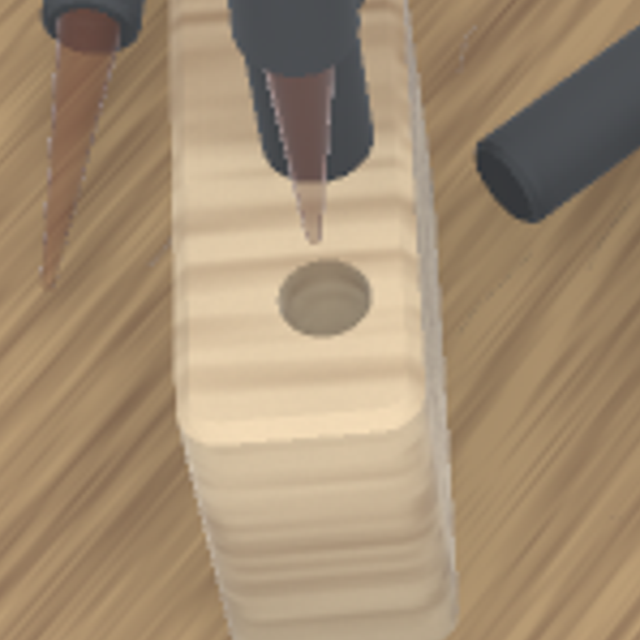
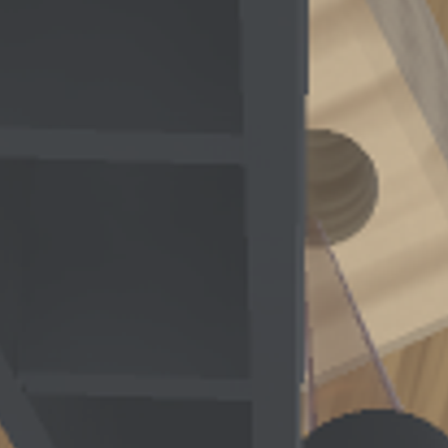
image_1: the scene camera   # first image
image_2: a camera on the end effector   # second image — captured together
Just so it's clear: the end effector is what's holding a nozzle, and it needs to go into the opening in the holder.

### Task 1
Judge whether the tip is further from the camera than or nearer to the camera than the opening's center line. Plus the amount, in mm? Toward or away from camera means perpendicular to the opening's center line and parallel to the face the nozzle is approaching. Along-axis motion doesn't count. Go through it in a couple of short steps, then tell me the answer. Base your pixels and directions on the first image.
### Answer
The first image: tip at x=313, y=238, opening at x=325, y=298
The second image: tip at x=310, y=226, opening at x=315, y=188
Let g be the gap along the axis, d the offset away from the first image's camera, and s the offset to the right in the first image
s ≈ 0.0 mm
In the first image it looks 6.8 mm out along the axis: 0.58 g + 0.82 d = 6.8
In the second image it looks 3.0 mm out along the axis: 0.36 g - 0.8 d - 0.48 s = 3.0
Solving: g = 10.4 mm, d = 0.9 mm
Answer: 0.9 mm further
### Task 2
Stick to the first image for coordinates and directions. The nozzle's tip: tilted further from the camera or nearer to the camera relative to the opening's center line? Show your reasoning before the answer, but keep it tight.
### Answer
Tip at x=313, y=238
30 mm back along its center line: x=301, y=92
If it were straight, that would be at x=283, y=74
The difference has a component of 19.8 px nearer to the camera
At about 7.44 px/mm, that's 19.8 / 7.44 = 2.7 mm
Its tail end leans asin(2.7 / 30) = 5° that way, so its tip points further from the camera
Answer: Further
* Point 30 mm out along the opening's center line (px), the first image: x=296, y=140
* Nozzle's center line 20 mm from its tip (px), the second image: x=336, y=338
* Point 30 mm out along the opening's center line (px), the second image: x=320, y=335
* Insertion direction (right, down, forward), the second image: [-0.01, -0.55, 0.83]
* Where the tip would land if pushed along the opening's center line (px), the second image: x=309, y=179
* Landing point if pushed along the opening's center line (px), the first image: x=323, y=291
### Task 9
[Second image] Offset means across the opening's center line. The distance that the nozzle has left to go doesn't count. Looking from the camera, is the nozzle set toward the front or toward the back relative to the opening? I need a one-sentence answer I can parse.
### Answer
It is set toward the front.
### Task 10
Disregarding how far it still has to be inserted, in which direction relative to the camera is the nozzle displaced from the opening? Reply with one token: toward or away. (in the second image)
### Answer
toward
